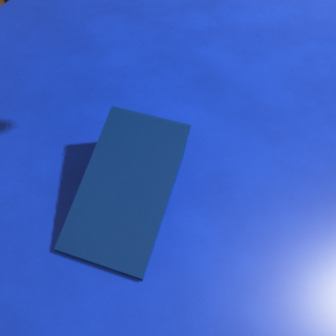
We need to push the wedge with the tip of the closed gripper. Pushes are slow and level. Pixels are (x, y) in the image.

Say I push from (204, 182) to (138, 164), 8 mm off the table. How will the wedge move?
It slides, and turns counterclockwise by about 20° (seen from above).

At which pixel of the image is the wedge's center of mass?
(132, 174)

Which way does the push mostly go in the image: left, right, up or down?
left
